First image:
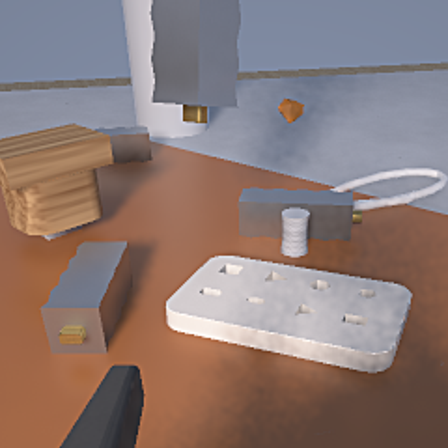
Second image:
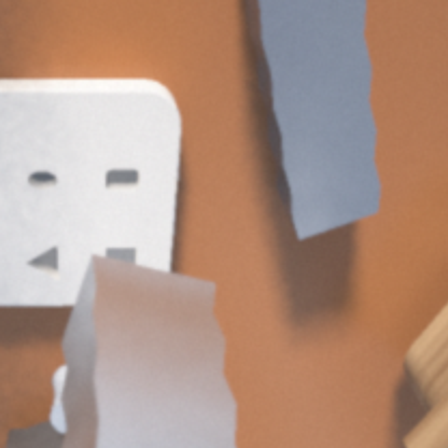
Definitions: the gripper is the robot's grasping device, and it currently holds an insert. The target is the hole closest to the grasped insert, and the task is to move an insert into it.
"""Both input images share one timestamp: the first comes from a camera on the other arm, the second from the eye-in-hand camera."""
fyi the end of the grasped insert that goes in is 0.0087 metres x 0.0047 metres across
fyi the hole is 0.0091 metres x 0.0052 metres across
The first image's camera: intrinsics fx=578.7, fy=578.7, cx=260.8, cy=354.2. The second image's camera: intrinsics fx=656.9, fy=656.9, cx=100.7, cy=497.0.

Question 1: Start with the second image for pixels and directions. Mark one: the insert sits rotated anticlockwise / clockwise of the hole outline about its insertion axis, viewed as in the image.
clockwise
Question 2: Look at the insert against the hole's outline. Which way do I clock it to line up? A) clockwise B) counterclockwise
B
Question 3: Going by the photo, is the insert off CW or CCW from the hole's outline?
It's off 16° CW.
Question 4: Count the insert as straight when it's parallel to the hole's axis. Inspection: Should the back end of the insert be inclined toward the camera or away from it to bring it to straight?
The back end should be inclined 12° toward the camera.
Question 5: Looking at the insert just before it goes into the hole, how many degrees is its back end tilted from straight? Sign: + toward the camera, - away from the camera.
-12°
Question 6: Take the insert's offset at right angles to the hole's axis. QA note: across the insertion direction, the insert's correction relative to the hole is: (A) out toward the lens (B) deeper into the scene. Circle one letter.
B
